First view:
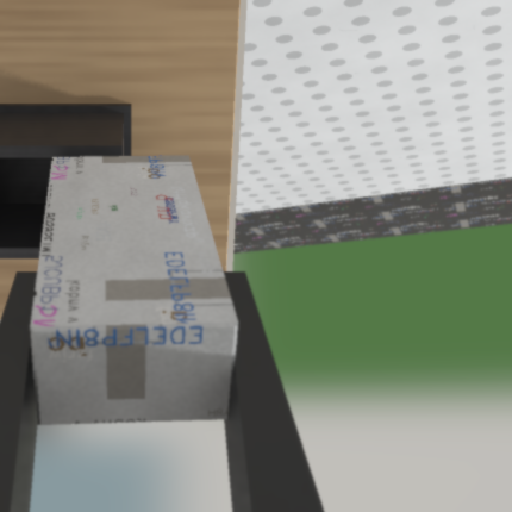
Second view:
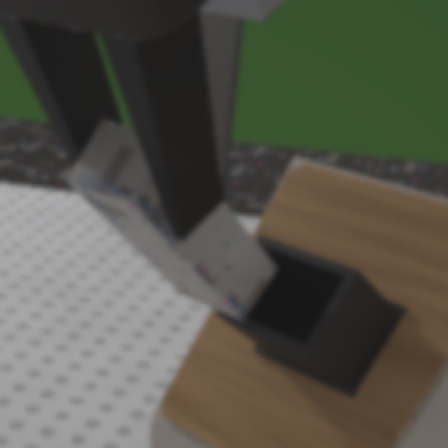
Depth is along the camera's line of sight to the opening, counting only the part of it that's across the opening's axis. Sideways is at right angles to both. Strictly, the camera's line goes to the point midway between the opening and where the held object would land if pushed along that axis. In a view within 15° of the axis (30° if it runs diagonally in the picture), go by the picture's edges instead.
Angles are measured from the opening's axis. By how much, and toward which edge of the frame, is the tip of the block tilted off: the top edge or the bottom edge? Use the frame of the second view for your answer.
6° toward the bottom edge
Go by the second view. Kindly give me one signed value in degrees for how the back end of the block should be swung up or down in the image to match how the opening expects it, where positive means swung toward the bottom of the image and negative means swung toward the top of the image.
+6°
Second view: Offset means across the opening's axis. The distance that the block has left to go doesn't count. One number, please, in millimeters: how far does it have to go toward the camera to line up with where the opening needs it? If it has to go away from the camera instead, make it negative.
+17.4 mm
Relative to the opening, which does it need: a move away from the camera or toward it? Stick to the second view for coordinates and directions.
toward
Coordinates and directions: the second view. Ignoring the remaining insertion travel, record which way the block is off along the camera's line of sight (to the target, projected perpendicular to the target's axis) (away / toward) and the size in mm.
Away, 17.4 mm
